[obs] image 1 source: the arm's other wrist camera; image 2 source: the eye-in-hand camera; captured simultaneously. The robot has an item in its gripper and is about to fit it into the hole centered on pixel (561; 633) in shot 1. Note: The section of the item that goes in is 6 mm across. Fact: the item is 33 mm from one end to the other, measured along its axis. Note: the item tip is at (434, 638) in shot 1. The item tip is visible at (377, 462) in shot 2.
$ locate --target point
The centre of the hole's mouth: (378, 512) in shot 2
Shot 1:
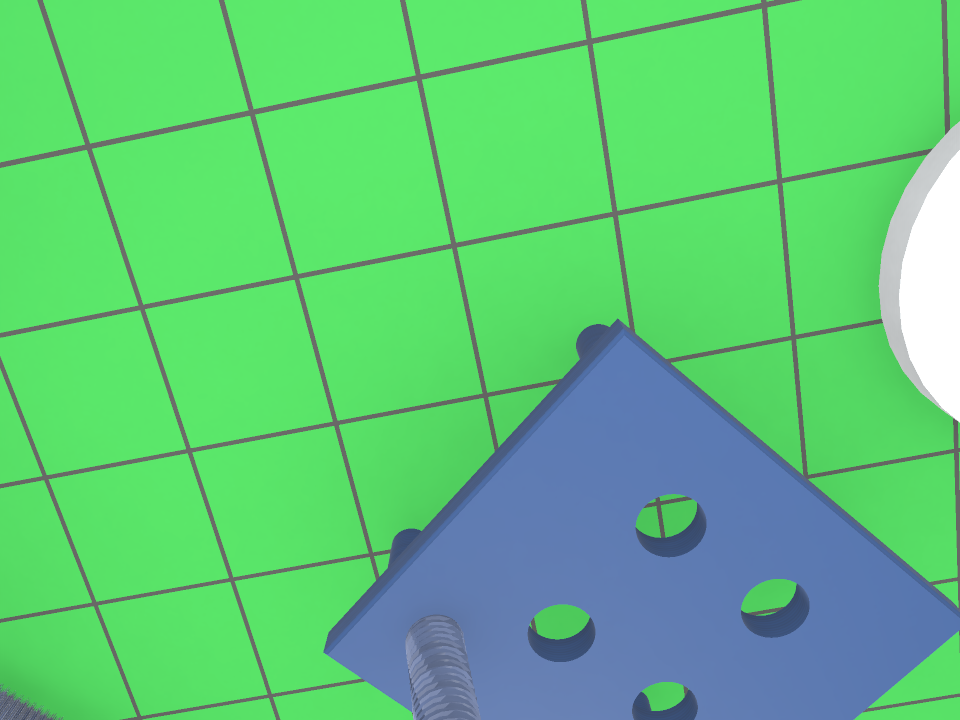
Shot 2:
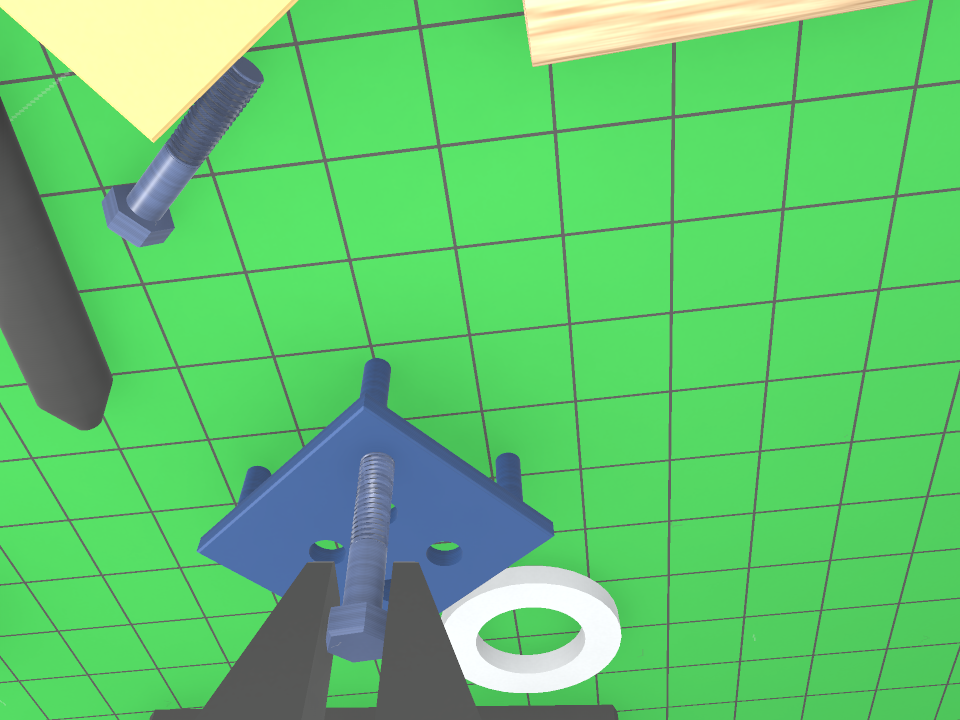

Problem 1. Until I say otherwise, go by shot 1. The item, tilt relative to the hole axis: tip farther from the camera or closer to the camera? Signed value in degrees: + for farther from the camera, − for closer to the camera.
-1

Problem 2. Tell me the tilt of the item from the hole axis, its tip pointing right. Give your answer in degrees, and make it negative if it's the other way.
-8

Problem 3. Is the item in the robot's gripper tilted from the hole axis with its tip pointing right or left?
left
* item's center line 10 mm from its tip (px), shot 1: (444, 706)
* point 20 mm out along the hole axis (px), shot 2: (368, 605)
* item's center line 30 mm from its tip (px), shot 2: (360, 626)
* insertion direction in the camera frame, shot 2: [-0.01, -0.60, 0.80]
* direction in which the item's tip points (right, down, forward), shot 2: [0.00, -0.70, 0.71]
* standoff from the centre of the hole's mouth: 0.5 mm
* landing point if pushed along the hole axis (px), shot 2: (378, 459)
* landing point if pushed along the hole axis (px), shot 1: (434, 634)
